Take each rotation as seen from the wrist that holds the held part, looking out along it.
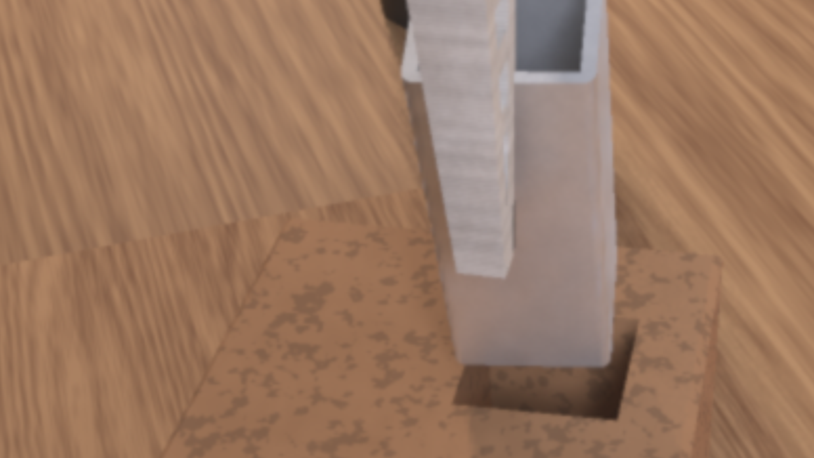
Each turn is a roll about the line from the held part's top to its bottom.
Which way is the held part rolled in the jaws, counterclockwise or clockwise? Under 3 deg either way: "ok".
Counterclockwise
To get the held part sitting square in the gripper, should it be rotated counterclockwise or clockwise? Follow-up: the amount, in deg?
5.5 deg clockwise
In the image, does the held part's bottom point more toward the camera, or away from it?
Away
